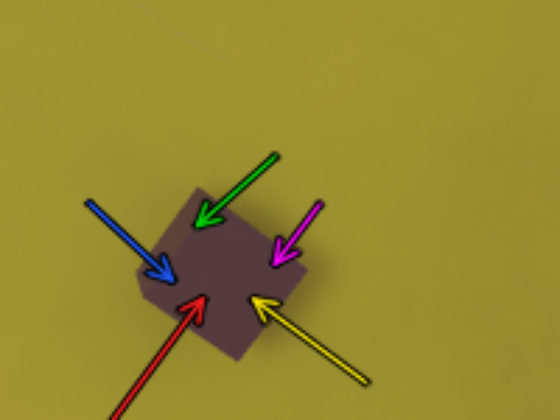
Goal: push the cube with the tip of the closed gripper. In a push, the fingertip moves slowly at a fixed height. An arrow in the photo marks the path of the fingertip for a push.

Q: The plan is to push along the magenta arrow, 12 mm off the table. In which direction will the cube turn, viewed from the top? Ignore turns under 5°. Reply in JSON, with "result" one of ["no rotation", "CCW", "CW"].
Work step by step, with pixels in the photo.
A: The push goes from (319, 204) to (275, 263).
In the photo, it goes mostly down.
The center of mass is at (217, 270).
The push's line passes right of the center of mass.
Pushing down, right of the center of mass, turns it clockwise.
Answer: {"result": "CW"}
